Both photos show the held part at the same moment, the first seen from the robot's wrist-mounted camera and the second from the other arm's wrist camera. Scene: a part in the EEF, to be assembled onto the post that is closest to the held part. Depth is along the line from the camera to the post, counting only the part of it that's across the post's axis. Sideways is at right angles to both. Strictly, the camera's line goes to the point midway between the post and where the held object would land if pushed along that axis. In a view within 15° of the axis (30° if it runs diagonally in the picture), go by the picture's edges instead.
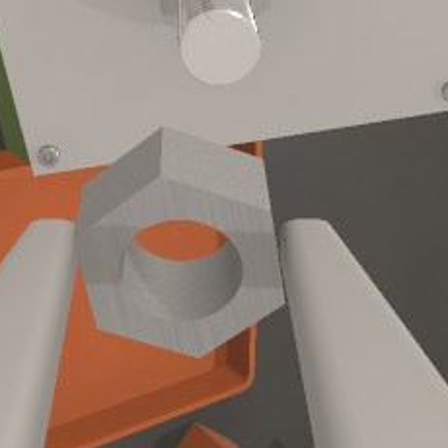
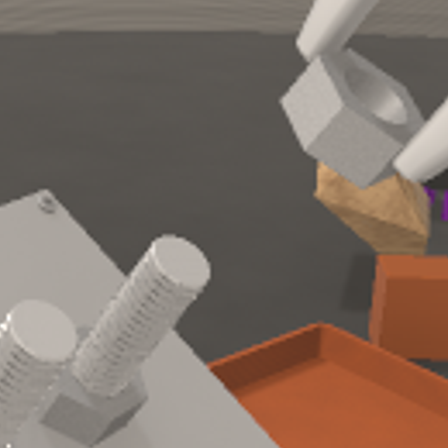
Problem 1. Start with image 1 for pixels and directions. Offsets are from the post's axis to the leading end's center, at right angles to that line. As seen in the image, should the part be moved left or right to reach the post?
Right

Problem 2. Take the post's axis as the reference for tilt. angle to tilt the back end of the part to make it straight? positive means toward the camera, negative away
+3°

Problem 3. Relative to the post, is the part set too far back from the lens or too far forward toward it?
Too far back from the lens, 8.0 mm.

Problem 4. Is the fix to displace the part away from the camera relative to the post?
No
